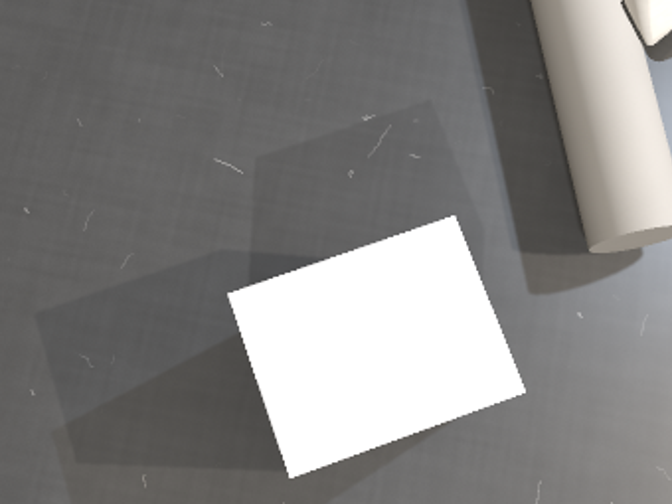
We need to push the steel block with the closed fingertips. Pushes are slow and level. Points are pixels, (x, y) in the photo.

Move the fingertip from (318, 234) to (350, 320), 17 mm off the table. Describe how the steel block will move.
It slides along with almost no turn.
